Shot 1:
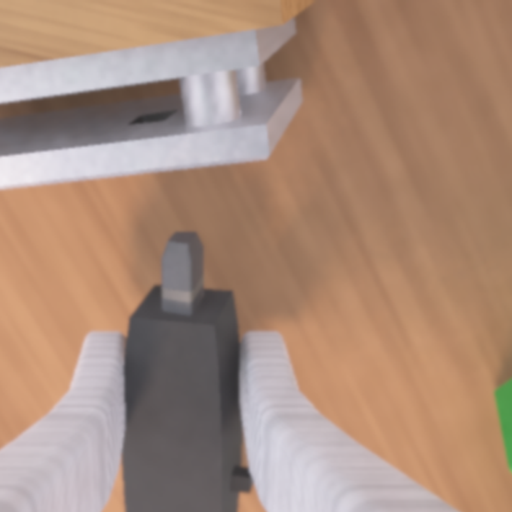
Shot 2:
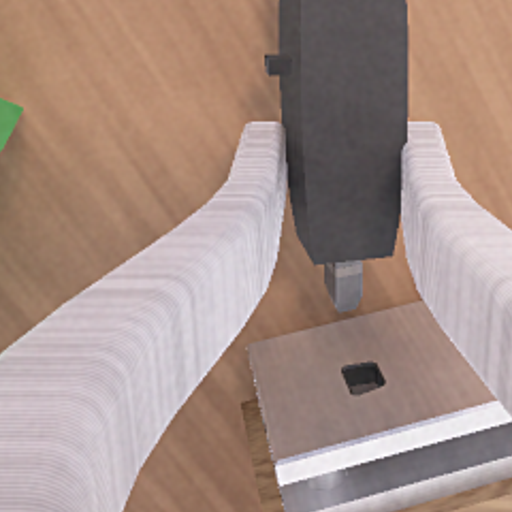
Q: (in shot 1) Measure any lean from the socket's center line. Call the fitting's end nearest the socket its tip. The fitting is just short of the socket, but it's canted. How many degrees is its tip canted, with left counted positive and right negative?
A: -8°
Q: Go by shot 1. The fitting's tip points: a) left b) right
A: b
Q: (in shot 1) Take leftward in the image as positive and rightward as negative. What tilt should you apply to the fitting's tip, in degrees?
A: 8°
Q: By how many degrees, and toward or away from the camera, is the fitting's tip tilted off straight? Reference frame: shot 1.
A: 3 degrees, toward the camera.
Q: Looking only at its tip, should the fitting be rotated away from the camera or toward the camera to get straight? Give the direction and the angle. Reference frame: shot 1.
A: Away from the camera, 3°
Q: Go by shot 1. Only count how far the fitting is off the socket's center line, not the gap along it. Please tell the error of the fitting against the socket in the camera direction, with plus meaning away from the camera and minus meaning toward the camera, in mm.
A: +1.1 mm
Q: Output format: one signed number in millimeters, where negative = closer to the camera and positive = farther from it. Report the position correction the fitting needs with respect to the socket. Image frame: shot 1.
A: -1.1
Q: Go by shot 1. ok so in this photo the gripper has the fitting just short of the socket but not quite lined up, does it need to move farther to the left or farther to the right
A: farther to the left
